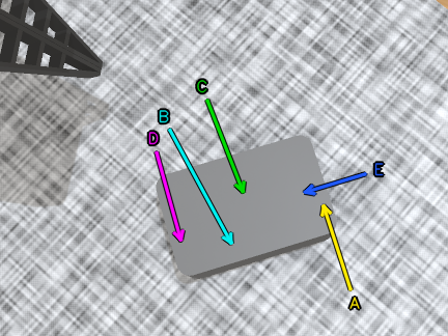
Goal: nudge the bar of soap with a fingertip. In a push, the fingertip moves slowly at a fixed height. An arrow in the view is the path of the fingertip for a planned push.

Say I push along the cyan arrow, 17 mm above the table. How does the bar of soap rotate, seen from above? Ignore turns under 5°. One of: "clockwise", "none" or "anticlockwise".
anticlockwise
